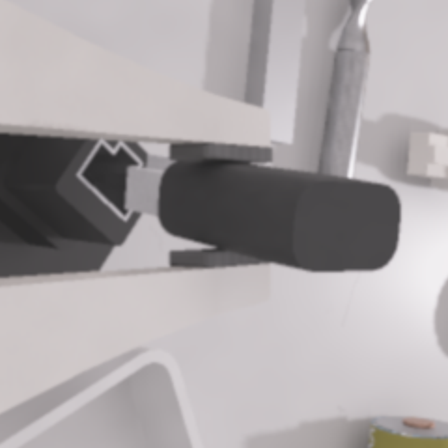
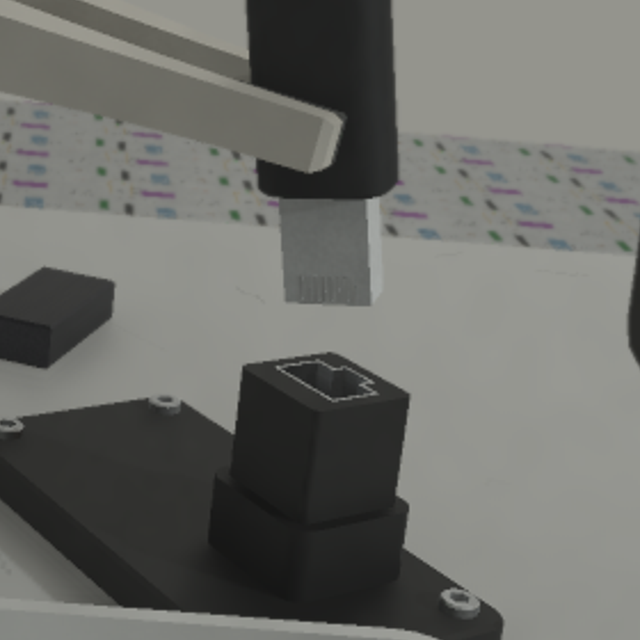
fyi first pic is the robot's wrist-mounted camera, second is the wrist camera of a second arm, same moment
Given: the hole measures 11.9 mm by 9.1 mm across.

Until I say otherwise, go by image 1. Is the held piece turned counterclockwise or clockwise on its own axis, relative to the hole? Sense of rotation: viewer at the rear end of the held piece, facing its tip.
Counterclockwise

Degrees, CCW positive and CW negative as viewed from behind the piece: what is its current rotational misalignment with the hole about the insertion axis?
37°

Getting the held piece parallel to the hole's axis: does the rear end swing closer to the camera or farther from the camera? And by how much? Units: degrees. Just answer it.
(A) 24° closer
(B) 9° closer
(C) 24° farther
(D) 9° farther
D

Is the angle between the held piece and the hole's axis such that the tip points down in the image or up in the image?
Up

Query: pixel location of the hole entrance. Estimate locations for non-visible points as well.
(113, 180)

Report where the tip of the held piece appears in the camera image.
(158, 188)

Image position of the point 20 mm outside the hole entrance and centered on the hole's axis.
(191, 185)

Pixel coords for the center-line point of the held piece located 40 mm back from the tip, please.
(312, 219)

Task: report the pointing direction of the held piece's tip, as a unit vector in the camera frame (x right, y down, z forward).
[-0.59, -0.11, 0.80]

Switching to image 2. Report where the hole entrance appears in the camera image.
(325, 380)

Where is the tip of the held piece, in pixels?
(334, 297)

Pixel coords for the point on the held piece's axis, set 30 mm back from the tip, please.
(322, 74)

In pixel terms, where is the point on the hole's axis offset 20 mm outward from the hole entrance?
(344, 238)

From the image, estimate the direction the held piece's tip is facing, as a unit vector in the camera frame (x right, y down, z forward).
[0.09, 0.96, 0.26]

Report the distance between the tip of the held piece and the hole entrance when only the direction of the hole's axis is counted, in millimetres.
12.1 mm

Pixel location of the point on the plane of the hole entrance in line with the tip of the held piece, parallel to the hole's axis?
(323, 382)

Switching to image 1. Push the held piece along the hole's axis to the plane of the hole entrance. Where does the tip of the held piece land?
(112, 185)

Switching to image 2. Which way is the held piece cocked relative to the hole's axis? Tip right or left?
Right
